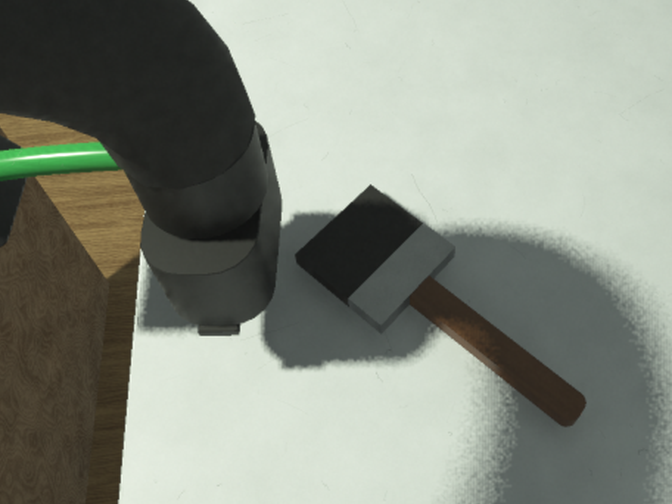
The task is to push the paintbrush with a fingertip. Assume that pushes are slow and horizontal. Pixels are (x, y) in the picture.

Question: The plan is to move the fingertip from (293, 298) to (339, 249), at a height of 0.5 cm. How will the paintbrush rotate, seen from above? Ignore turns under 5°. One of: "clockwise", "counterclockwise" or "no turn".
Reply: clockwise
